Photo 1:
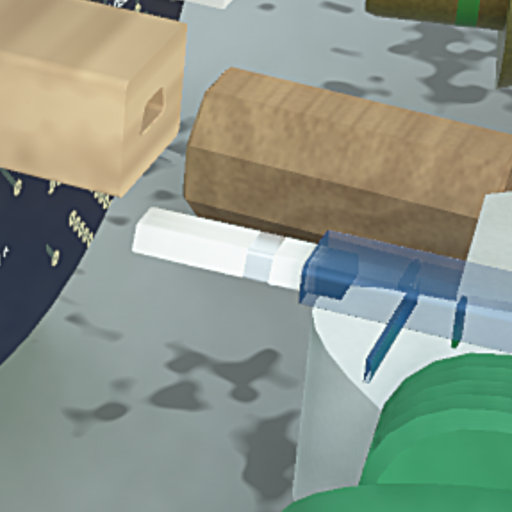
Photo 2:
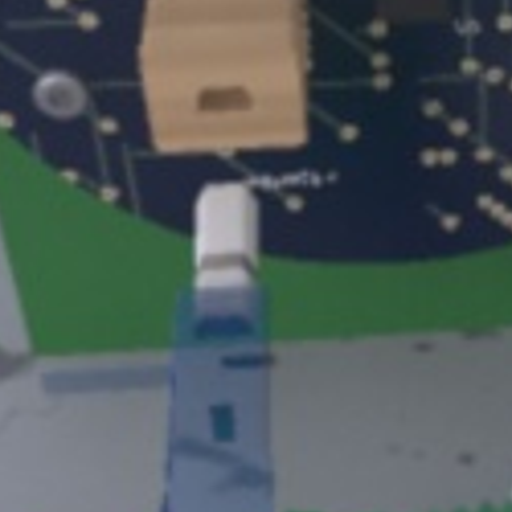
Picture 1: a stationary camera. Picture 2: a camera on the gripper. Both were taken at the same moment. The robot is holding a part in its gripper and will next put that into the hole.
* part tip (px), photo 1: (143, 227)
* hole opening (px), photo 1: (153, 109)
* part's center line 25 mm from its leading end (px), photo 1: (447, 297)
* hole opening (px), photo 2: (224, 100)
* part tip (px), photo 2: (226, 195)
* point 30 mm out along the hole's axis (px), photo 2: (206, 346)
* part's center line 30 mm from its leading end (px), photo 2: (220, 441)
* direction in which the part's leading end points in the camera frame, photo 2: [-0.13, -0.64, 0.76]
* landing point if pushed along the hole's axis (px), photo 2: (226, 193)
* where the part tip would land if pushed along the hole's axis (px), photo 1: (141, 226)
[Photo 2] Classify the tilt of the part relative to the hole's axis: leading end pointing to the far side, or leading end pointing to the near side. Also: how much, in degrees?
far side, 0.8°
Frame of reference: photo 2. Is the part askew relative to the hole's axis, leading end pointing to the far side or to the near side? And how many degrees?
far side, 0.8°
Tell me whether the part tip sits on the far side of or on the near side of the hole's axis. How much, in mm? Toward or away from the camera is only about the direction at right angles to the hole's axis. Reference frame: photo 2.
far side, 10.1 mm
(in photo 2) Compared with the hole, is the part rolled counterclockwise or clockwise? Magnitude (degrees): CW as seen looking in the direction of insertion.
clockwise, 1.7°
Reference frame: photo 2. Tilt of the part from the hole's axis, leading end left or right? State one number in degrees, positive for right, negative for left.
-1.4
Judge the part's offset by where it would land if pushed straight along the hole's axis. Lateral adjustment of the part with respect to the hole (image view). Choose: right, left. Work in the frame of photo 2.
Left
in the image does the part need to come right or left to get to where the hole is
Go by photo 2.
left
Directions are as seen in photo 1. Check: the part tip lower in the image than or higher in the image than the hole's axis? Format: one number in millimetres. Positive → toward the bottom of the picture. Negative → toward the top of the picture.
+9.2
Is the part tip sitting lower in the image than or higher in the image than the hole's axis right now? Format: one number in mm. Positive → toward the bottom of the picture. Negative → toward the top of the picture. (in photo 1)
+9.2
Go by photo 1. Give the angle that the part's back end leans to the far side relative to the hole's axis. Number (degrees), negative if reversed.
+1.0
